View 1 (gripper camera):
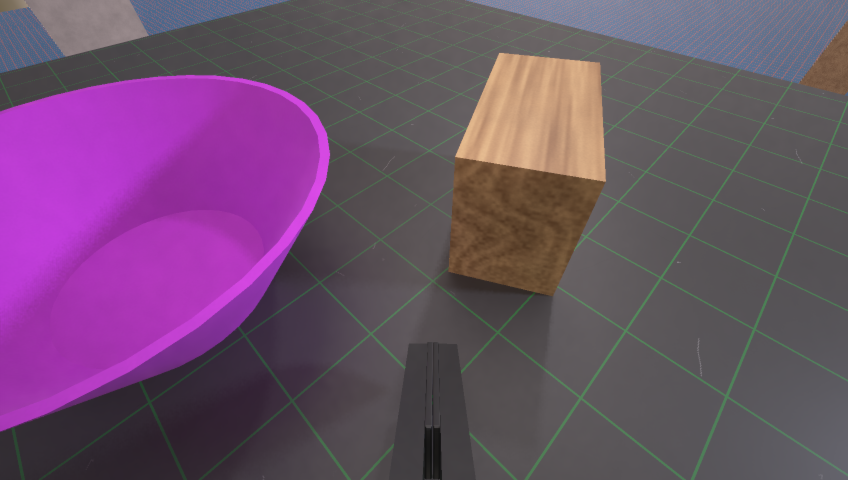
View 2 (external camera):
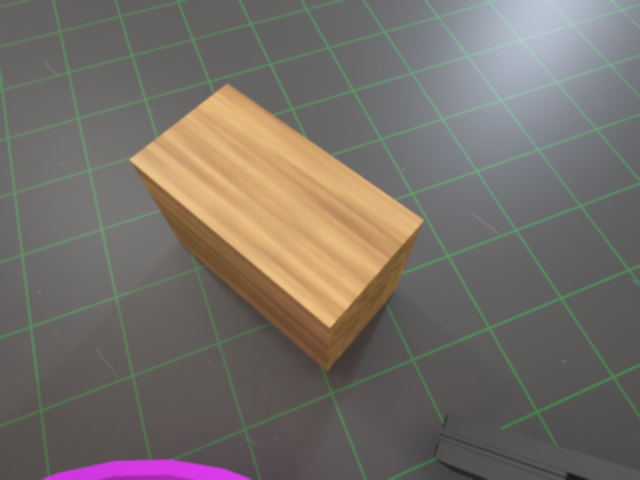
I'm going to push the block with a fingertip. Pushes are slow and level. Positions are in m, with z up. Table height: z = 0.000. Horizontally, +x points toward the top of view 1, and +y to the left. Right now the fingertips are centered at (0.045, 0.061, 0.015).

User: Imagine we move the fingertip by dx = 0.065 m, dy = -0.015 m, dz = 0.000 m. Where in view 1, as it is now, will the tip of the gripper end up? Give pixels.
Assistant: (463, 222)

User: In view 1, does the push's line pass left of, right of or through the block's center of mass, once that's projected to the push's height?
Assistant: Left of it

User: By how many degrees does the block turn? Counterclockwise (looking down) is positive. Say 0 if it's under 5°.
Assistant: -9
